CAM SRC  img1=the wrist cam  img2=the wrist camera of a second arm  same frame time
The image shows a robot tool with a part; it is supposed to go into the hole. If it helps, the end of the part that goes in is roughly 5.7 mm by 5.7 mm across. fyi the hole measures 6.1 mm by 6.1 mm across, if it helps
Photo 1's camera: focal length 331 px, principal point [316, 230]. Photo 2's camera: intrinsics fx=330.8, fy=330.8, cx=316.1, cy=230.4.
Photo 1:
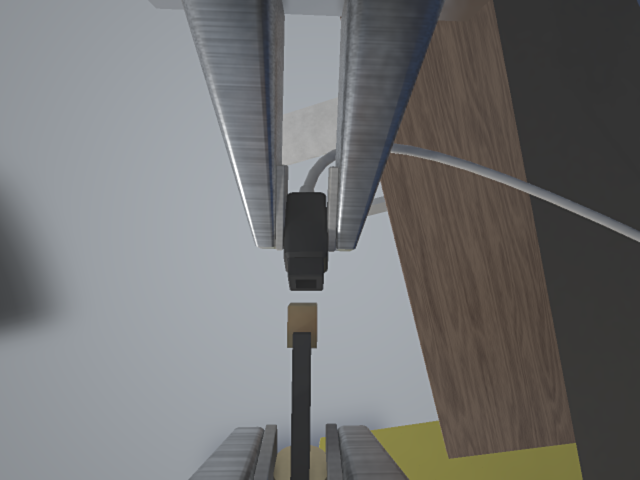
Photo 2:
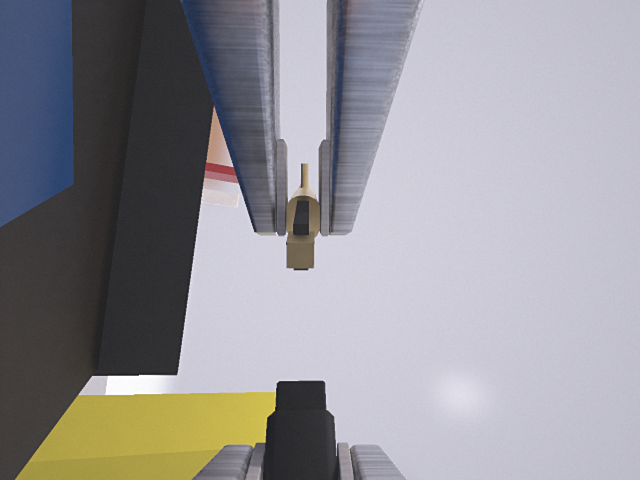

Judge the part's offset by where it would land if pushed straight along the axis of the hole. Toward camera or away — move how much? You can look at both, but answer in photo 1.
25.7 mm away from the camera.
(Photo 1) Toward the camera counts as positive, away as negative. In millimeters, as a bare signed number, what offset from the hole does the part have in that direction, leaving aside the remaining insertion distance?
25.7
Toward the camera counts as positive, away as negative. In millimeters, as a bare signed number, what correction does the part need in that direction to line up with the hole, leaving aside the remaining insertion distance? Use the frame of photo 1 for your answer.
-25.7
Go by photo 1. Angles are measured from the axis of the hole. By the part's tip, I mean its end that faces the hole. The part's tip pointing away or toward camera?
toward
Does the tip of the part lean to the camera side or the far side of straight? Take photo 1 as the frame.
It leans to the camera side, by 29°.
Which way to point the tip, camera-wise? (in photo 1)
Away from the camera.
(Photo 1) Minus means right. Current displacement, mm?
0.7 mm
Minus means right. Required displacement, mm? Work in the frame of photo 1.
-0.7 mm
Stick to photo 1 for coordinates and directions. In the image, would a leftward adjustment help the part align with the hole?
No
